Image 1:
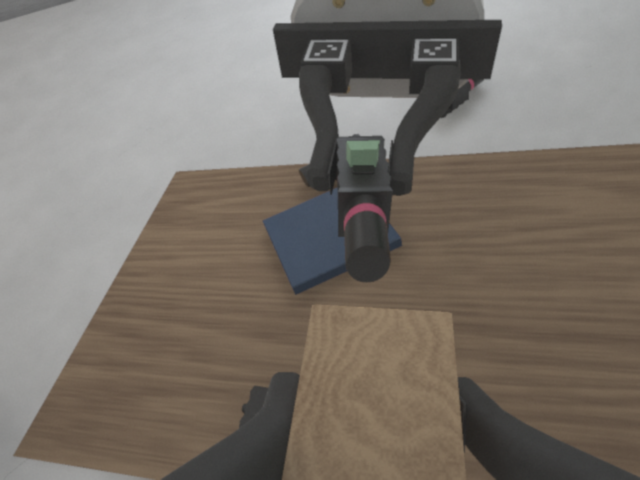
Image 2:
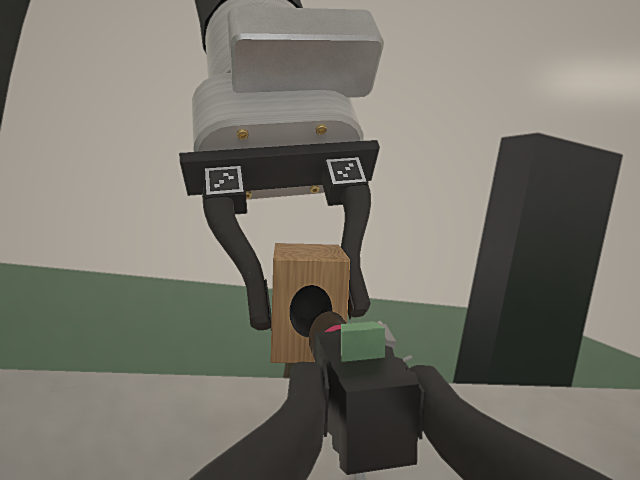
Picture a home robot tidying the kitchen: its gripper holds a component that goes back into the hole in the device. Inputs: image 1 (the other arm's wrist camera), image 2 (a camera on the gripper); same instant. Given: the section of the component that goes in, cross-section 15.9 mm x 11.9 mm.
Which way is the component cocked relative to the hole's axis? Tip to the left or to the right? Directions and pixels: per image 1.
right

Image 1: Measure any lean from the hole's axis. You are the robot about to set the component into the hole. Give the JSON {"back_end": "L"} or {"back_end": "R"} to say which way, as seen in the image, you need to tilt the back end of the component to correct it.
{"back_end": "R"}

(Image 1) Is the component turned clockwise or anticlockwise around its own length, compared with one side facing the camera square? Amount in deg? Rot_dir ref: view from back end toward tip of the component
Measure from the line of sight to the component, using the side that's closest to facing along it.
anticlockwise, 6 degrees

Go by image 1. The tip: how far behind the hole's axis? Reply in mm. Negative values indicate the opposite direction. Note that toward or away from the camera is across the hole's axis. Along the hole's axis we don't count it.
-0.4

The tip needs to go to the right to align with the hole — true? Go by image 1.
yes

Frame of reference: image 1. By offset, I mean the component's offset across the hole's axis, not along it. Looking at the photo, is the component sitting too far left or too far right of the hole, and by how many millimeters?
Too far left, 3.6 mm

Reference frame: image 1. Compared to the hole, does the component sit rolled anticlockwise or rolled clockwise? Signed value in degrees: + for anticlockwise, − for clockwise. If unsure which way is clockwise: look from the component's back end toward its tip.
3

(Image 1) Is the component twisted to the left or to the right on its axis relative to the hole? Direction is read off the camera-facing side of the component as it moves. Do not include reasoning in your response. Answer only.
right
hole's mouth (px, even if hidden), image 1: (378, 354)
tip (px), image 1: (368, 264)
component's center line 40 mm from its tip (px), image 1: (360, 170)
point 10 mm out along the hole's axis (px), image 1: (379, 316)
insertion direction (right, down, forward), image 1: [-0.13, 0.73, -0.68]
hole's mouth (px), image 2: (310, 311)
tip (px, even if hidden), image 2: (328, 336)
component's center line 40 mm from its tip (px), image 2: (371, 409)
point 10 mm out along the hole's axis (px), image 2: (312, 321)
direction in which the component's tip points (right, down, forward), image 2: [-0.20, -0.15, 0.97]
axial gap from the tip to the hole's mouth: 25.2 mm
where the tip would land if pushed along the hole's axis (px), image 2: (321, 310)
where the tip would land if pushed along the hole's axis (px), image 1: (361, 351)

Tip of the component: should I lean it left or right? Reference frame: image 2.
Right.
